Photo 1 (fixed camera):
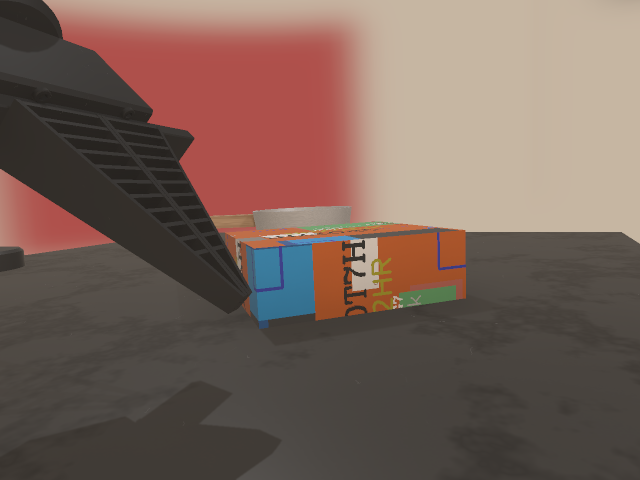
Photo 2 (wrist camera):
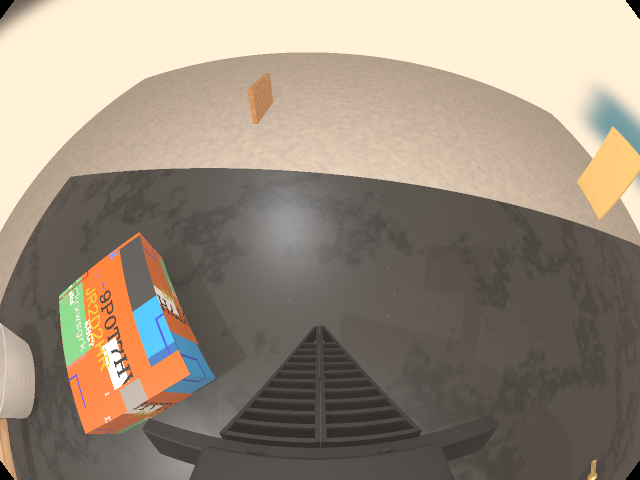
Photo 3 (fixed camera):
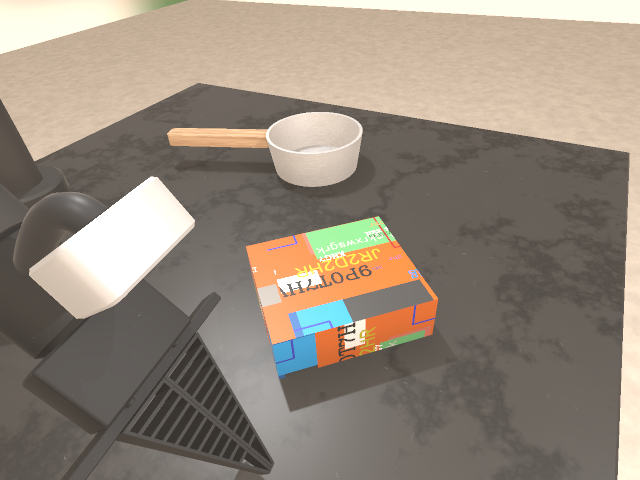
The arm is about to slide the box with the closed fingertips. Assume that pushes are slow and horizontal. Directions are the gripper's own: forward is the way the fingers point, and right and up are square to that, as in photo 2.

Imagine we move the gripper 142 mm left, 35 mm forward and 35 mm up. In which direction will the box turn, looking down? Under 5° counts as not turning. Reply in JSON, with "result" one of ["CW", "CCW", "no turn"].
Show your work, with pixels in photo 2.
The push goes from (319, 332) to (137, 252).
In photo 2, it goes mostly left.
The center of mass is at (119, 336). Projected to the push's height, it's at (109, 331).
The push's line passes above the center of mass.
Pushing left, above the center of mass, turns it counterclockwise.
Answer: {"result": "CCW"}
